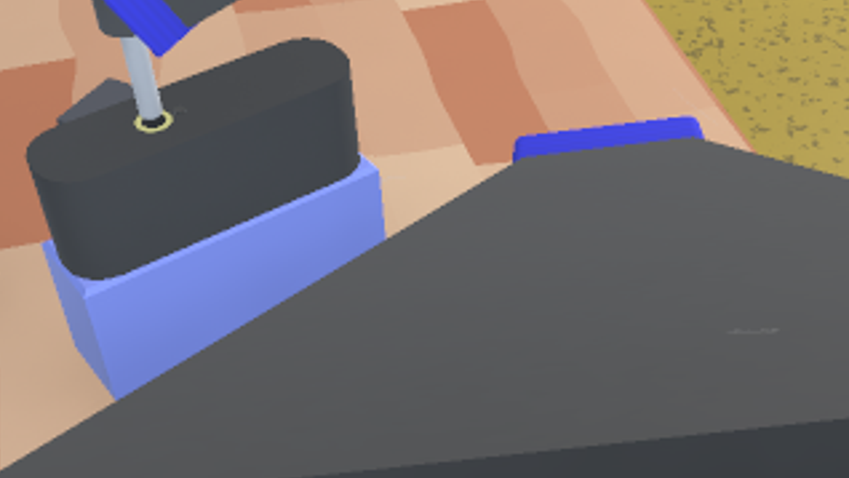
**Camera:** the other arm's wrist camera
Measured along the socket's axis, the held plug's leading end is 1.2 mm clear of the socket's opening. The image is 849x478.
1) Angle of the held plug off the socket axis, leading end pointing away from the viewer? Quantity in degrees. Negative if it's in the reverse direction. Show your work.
Leading end at (151, 115)
10 mm back along its center line: (139, 65)
If it were straight, that would be at (140, 66)
The difference has a component of 1.2 px away from the viewer
At about 3.22 px/mm, that's 1.2 / 3.22 = 0.4 mm
Its back end leans asin(0.4 / 10) = 2° that way, so its leading end points toward the viewer
So: -2

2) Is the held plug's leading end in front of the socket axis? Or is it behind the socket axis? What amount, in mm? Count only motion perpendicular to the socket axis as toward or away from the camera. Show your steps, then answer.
Leading end at (151, 115), socket at (153, 121)
Gap along the axis ≈ 1.2 mm
Pushed straight in, it lands at (153, 120)
Its miss has a component of 0.2 px away from the viewer
Scale that way ≈ 3.27 px/mm
Offset = 0.2 / 3.27 = 0.1 mm
So: 0.1 mm behind

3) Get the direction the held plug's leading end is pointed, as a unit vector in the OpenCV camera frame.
[0.01, 0.73, 0.69]

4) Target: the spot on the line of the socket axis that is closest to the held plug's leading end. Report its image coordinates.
(152, 115)
